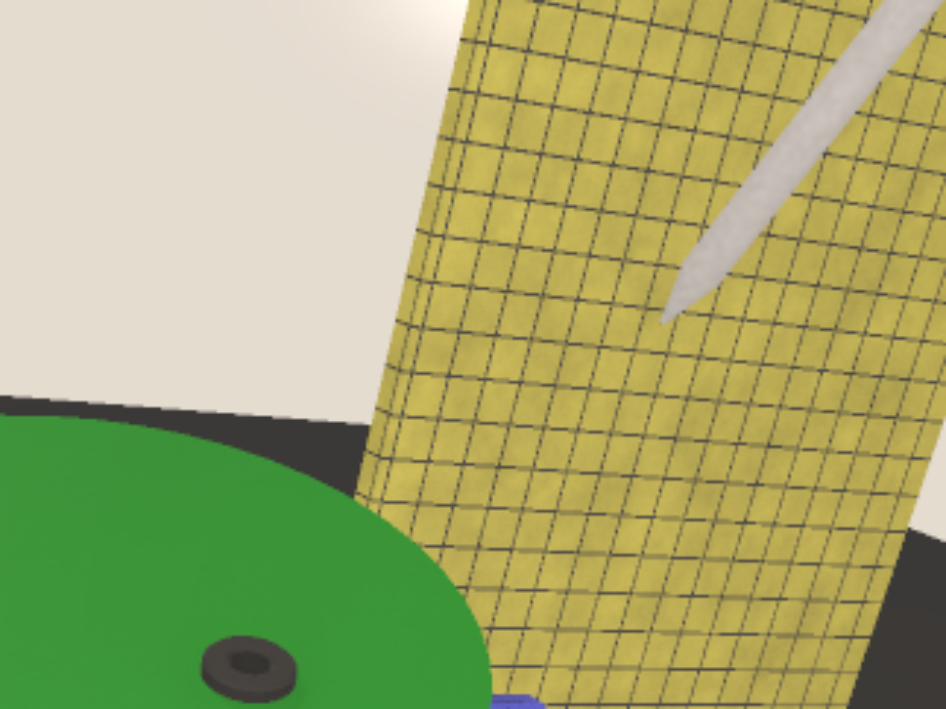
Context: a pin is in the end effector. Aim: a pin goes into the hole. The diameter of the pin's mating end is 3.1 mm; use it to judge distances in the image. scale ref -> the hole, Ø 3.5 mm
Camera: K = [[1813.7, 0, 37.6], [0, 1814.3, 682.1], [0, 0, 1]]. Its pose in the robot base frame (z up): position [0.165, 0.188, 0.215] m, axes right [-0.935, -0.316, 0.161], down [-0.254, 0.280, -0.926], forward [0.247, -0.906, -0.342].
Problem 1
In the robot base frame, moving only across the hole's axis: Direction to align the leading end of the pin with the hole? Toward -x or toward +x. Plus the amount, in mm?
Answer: +x, 24.6 mm
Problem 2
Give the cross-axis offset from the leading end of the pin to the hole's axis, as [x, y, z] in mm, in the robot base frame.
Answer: [24.6, 12.6, -3.7]
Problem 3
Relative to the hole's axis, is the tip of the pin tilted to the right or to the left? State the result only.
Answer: Left
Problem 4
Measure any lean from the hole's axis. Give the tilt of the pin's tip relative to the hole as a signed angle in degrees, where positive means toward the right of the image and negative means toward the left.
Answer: -21.0°
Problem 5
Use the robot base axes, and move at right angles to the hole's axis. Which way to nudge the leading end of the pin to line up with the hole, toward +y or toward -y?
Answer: +y
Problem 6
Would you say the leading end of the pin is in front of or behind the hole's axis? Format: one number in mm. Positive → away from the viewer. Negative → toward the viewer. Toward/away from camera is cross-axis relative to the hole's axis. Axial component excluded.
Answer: 11.4
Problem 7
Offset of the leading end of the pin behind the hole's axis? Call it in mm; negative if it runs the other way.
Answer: 11.4
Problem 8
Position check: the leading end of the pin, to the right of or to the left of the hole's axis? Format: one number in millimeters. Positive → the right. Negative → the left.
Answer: 25.4
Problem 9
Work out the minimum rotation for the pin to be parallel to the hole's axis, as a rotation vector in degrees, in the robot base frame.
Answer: [0, 20, -6]
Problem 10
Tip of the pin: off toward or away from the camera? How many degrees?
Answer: Away, 1.8°
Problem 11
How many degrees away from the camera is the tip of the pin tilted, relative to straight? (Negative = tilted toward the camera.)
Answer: 1.8°
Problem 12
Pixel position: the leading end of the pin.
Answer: [662, 322]
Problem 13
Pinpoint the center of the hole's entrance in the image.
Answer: [250, 660]
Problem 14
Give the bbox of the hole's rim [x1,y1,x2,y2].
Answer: [229, 648, 271, 672]
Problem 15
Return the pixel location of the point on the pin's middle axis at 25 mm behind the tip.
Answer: [892, 27]
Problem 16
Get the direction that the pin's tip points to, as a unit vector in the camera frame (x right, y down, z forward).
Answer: [-0.40, 0.66, 0.63]
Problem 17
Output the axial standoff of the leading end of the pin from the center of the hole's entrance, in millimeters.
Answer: 30.4 mm
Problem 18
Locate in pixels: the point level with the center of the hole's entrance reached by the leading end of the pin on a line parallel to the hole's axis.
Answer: [567, 652]
